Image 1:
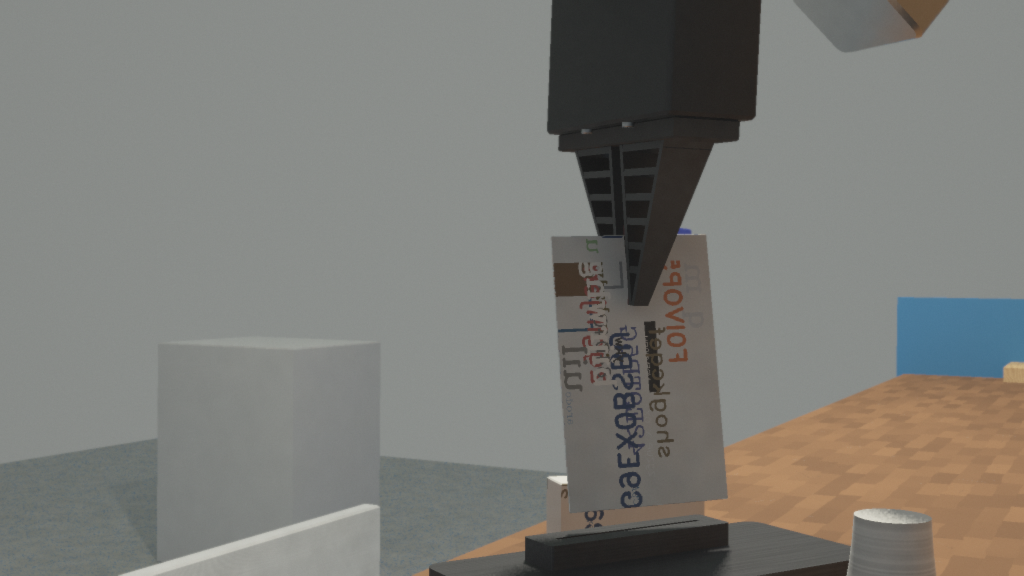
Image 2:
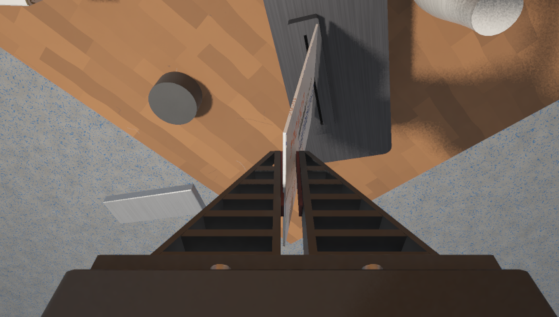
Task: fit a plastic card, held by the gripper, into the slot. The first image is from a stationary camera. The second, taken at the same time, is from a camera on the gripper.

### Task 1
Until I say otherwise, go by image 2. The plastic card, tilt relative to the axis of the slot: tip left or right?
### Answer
Right
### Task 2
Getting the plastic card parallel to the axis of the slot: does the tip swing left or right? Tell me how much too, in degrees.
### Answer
7.9 degrees left
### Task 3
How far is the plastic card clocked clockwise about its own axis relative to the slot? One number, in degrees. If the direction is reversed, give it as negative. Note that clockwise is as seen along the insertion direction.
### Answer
13.6
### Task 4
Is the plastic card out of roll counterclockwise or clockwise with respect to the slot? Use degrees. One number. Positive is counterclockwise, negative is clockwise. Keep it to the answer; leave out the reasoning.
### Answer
-13.6
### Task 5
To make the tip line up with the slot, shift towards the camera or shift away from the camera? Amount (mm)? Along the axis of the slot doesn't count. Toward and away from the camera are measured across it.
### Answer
8 mm away
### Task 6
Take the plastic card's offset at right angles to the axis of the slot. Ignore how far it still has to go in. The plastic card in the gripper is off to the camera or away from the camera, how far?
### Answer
To the camera, 8 mm.
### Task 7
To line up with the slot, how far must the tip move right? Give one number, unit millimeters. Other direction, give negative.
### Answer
0
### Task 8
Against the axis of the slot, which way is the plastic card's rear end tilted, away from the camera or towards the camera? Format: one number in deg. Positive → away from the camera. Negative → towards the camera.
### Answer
0.9
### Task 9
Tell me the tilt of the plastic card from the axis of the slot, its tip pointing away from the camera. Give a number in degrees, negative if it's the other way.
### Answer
-0.9
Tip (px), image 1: [650, 505]
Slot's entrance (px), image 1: [629, 529]
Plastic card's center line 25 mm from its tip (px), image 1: [644, 425]
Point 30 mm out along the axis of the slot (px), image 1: [630, 432]
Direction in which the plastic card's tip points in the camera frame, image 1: [0.06, 0.99, -0.11]
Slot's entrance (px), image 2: [314, 84]
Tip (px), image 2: [313, 76]
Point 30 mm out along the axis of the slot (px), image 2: [316, 112]
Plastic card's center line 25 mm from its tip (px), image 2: [307, 102]
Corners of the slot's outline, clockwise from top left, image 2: [303, 36], [307, 35], [323, 123], [320, 124]
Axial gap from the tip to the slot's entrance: 7 mm
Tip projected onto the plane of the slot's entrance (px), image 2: [313, 71]
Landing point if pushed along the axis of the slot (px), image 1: [650, 527]
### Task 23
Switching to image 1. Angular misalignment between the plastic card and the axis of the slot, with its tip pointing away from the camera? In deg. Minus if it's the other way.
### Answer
-6.3
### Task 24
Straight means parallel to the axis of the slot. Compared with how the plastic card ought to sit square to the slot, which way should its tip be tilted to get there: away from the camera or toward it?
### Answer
Away from the camera
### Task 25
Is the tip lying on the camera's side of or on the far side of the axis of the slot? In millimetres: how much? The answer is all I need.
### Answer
4 mm to the far side
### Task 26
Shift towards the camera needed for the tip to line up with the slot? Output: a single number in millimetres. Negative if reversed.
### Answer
4
